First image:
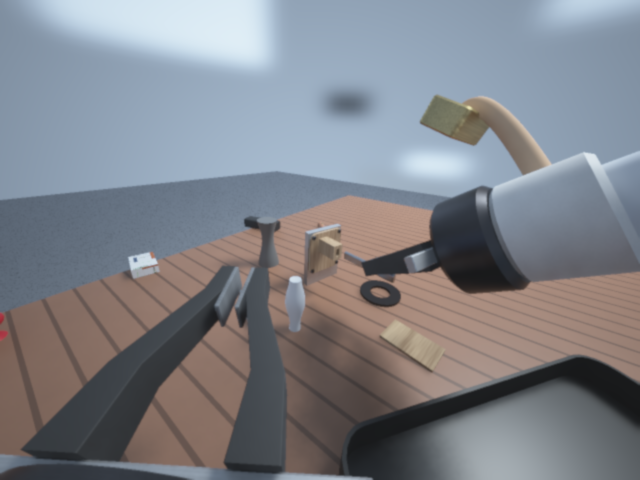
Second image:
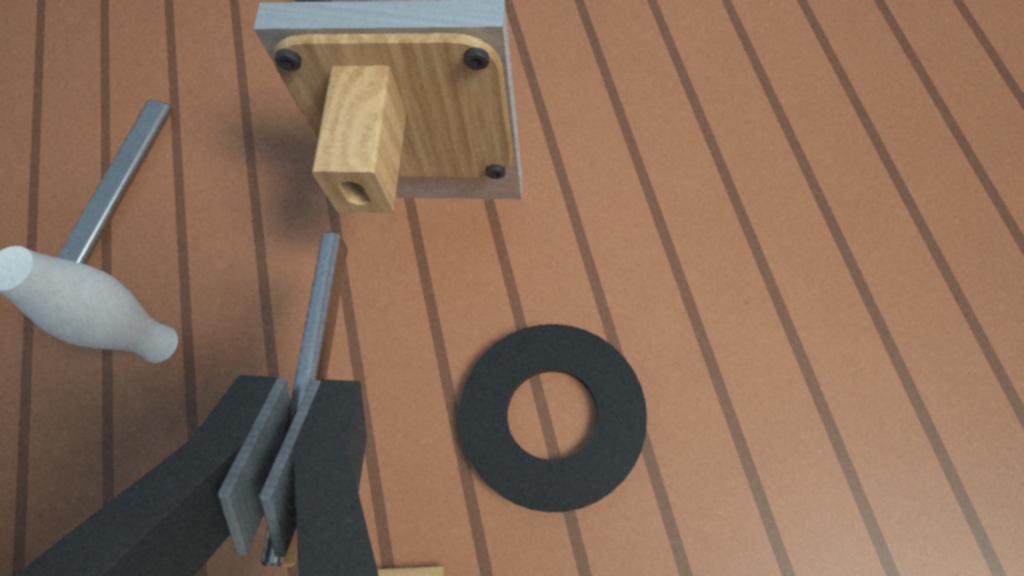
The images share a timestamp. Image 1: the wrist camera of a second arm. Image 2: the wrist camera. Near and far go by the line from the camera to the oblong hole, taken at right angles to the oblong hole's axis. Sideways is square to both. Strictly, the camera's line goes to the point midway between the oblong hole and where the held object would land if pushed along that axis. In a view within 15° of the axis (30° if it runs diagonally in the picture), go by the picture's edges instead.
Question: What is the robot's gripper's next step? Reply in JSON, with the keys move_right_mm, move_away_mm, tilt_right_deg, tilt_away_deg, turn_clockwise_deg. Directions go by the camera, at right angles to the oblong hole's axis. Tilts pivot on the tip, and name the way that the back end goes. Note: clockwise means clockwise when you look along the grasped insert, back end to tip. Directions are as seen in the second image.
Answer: {"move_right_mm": 2.7, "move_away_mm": 2.3, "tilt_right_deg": 1, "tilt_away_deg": 2, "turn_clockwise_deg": -4}
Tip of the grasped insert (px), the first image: (345, 254)
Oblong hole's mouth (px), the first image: (337, 252)
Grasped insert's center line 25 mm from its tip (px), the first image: (360, 262)
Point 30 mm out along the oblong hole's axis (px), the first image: (355, 262)
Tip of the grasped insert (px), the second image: (335, 240)
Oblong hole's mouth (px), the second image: (354, 193)
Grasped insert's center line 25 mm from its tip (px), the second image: (317, 344)
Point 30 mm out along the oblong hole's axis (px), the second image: (336, 311)
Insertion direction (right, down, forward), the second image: [0.05, -0.93, 0.36]
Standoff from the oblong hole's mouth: 14.0 mm
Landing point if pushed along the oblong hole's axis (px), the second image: (343, 187)
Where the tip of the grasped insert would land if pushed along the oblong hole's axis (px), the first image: (337, 250)

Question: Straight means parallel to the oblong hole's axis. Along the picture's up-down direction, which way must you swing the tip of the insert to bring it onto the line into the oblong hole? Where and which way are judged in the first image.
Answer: Upward
